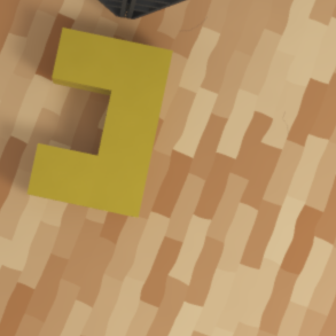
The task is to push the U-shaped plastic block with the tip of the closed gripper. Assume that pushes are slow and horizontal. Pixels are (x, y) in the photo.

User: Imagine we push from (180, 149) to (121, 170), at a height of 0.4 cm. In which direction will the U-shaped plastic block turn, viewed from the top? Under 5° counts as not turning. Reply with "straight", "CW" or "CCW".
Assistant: CW
